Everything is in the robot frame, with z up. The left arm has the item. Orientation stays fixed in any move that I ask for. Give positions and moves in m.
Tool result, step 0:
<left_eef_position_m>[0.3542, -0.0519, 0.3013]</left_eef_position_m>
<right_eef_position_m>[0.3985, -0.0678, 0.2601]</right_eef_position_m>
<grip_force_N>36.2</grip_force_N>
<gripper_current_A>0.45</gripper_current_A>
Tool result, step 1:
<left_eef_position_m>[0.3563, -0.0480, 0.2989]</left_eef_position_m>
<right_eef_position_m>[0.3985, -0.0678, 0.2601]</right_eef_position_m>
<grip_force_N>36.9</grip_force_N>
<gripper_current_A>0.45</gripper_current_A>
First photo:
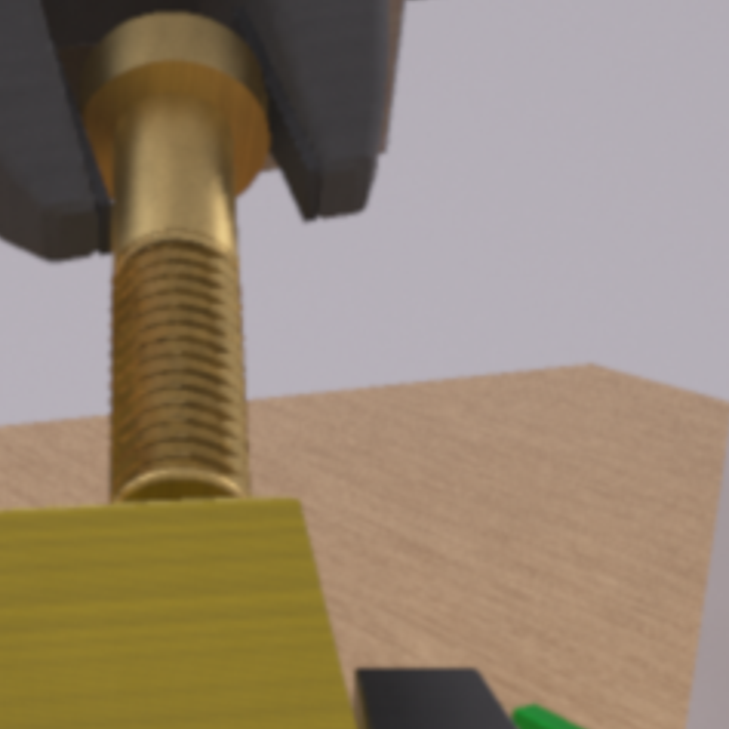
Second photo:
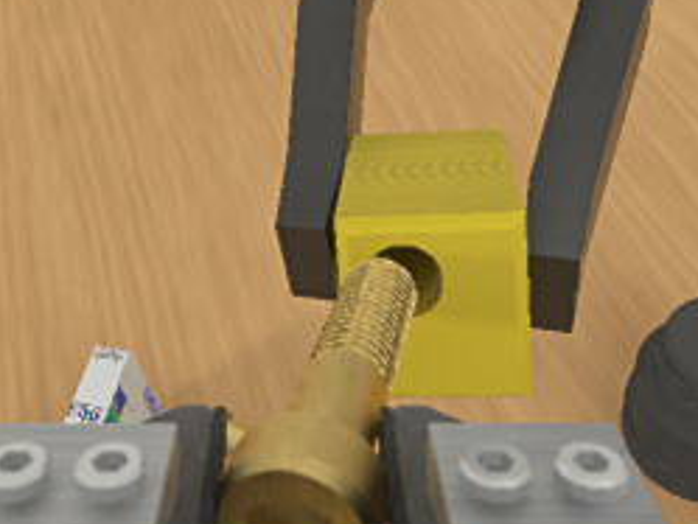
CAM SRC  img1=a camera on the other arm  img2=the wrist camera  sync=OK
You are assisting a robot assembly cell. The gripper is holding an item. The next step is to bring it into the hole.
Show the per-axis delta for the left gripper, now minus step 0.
[0.0021, 0.0039, -0.0024]
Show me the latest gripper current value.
0.45 A
